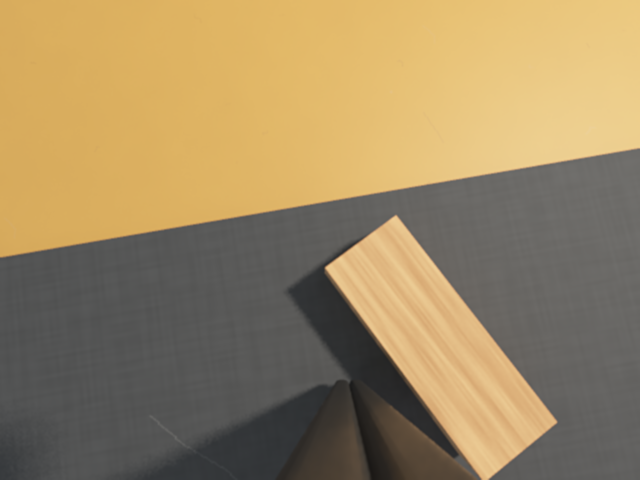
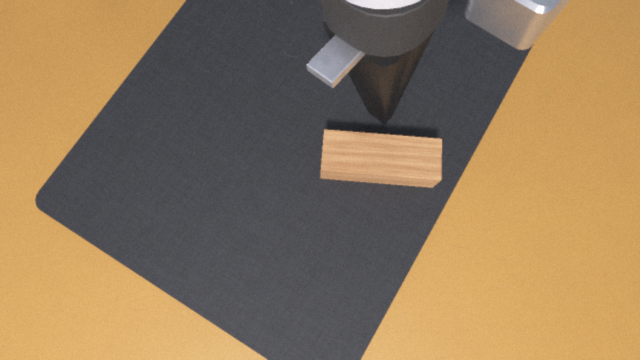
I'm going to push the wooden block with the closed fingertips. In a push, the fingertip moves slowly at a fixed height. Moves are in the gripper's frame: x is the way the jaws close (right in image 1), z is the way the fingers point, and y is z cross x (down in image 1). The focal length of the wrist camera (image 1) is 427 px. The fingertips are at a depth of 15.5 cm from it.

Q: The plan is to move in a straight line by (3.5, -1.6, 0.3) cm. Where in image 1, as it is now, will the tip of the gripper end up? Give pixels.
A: (443, 356)

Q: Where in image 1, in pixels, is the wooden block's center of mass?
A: (429, 339)

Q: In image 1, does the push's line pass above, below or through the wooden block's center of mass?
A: Below it

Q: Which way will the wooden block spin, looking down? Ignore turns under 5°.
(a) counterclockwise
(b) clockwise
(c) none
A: a
